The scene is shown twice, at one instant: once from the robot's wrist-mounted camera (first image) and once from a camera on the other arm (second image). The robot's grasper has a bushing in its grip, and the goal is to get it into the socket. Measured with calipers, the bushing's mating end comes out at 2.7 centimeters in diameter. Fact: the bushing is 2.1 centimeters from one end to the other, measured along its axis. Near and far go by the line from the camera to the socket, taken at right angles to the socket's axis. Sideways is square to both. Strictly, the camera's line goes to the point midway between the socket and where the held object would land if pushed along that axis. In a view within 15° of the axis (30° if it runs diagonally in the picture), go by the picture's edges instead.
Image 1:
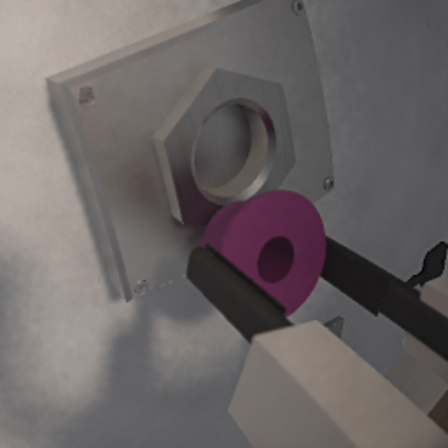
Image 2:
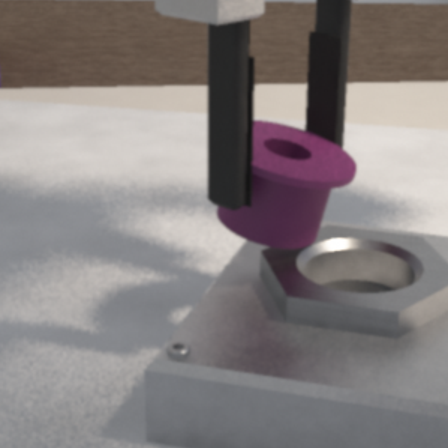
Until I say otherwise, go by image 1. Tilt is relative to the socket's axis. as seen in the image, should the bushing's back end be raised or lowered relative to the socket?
it should be lowered.
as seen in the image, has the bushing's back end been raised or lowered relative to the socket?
it's been raised.
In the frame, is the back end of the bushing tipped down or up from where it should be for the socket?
up
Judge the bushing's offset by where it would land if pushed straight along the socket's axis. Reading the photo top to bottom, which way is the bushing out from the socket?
Toward the bottom
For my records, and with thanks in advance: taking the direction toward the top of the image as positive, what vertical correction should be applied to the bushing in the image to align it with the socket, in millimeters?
+23.0 mm
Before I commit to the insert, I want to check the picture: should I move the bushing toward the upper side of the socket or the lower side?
Move it toward the upper side in the picture.
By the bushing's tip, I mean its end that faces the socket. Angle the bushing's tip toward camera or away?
toward
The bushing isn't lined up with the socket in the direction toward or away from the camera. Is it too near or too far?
Too far
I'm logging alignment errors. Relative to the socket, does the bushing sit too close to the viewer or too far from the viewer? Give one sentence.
It sits too far from the viewer.
